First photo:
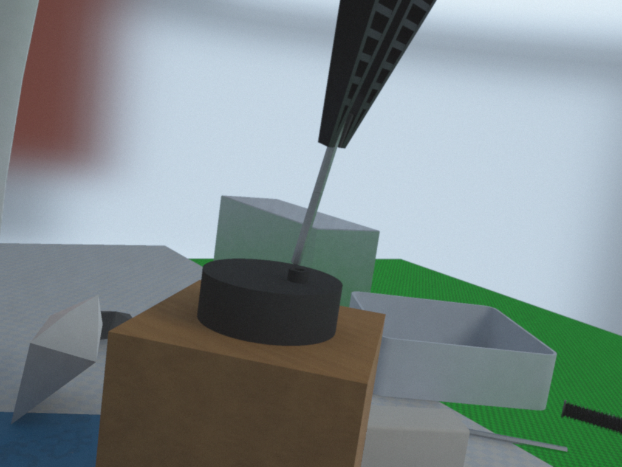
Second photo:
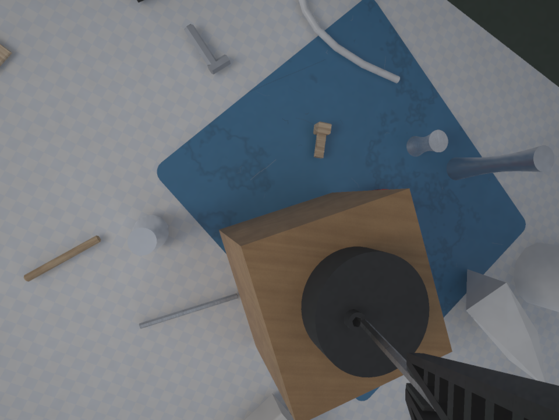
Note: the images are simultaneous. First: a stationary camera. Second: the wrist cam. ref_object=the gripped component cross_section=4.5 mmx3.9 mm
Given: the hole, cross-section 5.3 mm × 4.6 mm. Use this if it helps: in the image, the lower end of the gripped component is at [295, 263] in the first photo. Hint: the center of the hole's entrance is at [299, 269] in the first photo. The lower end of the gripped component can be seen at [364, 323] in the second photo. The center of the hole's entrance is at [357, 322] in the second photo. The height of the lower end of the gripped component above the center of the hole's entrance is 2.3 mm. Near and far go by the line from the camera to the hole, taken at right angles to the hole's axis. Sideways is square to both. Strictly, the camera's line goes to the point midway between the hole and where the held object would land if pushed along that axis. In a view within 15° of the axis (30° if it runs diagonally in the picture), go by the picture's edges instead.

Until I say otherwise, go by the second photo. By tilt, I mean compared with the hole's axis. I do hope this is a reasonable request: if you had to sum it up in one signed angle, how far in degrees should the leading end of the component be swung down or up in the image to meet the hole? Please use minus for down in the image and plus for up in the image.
-5.9°
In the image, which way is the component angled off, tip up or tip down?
Tip up
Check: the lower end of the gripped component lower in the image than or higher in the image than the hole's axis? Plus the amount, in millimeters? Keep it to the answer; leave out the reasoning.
1 mm higher
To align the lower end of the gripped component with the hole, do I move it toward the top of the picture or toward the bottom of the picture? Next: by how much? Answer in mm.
1 mm down
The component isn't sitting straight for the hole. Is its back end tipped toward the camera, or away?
Toward
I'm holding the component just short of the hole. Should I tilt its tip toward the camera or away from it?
Toward the camera.
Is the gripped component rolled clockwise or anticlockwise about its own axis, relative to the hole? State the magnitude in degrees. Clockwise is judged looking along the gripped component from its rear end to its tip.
Hard to tell from this view: probably between 40.0 deg clockwise and 11.0 deg clockwise. I'd look again from closer, or from another side.
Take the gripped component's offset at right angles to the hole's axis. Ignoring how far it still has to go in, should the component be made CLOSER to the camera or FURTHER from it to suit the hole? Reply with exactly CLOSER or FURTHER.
CLOSER
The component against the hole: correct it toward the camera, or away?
toward the camera
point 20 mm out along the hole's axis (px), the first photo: [305, 226]
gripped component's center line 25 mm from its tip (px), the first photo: [311, 212]
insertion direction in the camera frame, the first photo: [-0.14, 0.98, 0.15]
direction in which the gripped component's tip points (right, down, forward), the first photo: [-0.29, 0.93, 0.23]
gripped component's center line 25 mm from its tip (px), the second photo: [381, 342]
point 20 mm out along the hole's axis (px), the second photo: [377, 335]
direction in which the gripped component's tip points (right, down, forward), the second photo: [-0.08, -0.02, 1.00]
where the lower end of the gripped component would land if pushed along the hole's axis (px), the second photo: [361, 321]
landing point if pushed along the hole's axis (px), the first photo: [294, 268]
